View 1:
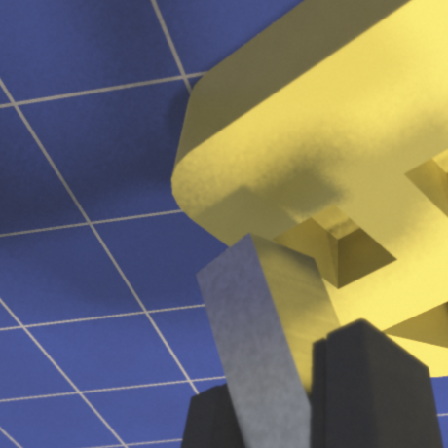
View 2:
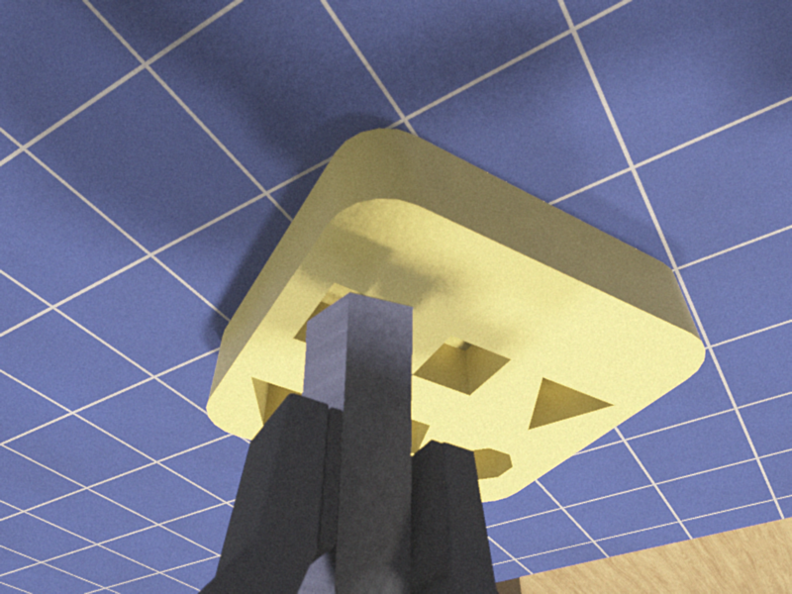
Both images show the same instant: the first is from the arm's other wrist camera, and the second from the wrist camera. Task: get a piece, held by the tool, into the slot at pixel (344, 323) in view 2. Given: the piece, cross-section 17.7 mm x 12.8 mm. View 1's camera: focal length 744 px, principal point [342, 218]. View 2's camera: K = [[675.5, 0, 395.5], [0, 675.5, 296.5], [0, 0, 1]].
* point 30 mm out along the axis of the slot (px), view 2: [336, 447]

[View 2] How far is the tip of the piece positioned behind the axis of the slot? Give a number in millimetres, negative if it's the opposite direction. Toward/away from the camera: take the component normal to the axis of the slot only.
-16.6

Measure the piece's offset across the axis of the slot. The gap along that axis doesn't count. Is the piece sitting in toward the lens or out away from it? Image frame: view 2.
in
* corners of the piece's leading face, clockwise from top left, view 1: [195, 272], [248, 230], [313, 256], [263, 293]
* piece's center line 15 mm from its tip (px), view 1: [282, 338]
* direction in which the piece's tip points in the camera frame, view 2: [0.02, -0.93, 0.37]
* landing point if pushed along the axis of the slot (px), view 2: [360, 269]
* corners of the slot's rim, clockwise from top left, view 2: [334, 282], [399, 308], [354, 360], [292, 338]
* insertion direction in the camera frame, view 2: [0.00, -0.73, 0.69]
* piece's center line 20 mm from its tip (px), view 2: [353, 420]
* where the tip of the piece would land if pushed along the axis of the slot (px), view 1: [261, 216]
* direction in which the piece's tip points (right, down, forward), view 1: [-0.34, -0.78, 0.53]

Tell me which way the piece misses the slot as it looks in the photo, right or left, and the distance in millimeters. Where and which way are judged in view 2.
Right, 2.6 millimeters

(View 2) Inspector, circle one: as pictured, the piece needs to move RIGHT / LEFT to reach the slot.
Left
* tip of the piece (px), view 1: [256, 264]
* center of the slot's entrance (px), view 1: [336, 249]
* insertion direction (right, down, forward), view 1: [-0.01, -0.73, 0.69]
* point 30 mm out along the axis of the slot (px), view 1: [336, 385]

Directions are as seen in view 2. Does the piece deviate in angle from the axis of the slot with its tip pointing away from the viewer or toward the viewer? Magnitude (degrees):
22 degrees toward

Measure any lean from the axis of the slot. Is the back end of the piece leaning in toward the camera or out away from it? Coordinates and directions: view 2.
away
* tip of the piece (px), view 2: [358, 312]

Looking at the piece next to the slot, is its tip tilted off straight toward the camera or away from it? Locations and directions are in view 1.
Its tip is tilted off toward the camera.

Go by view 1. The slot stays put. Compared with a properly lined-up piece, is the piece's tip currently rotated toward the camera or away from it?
The tip is rotated 8° toward the camera.
